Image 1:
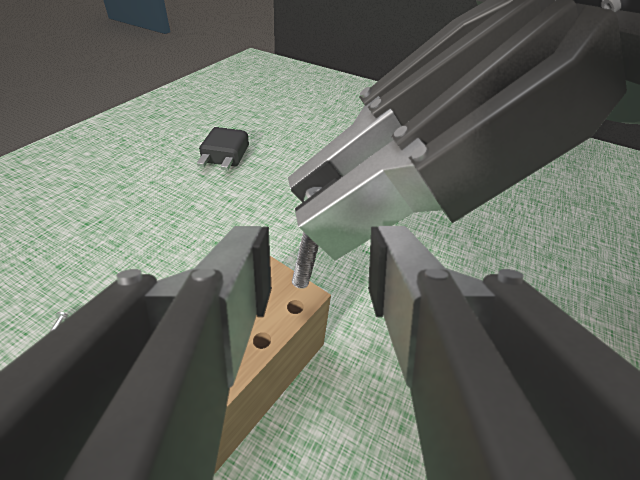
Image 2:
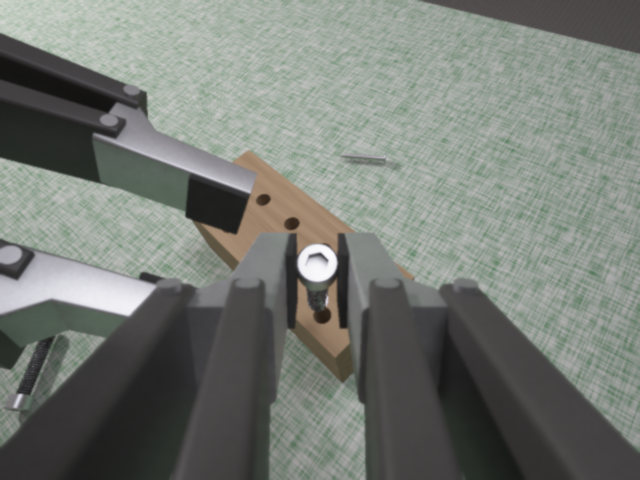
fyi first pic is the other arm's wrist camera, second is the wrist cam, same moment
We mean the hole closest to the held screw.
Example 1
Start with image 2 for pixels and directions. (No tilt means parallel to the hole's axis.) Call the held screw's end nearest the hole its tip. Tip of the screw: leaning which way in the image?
Left
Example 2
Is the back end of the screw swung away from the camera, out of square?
No
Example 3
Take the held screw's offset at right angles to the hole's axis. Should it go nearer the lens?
No
